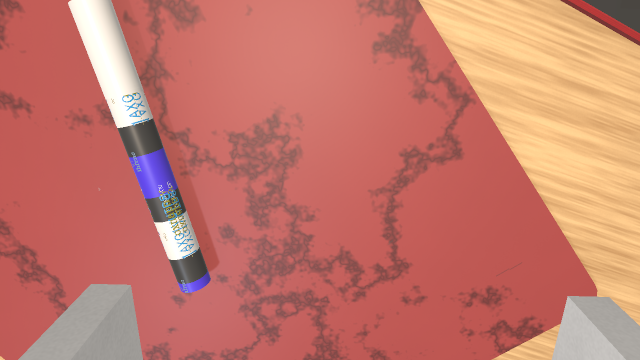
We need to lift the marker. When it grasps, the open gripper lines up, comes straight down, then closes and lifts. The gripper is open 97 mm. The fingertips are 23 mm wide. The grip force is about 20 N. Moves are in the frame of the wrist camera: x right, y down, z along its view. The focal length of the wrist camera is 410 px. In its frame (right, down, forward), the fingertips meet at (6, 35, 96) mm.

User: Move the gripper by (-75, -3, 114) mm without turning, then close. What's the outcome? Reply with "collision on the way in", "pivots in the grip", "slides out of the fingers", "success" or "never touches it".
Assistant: success

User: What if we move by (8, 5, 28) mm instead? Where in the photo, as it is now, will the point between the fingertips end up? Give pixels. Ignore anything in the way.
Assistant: (366, 313)

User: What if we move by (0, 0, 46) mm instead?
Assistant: (337, 281)

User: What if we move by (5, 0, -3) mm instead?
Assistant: (369, 335)
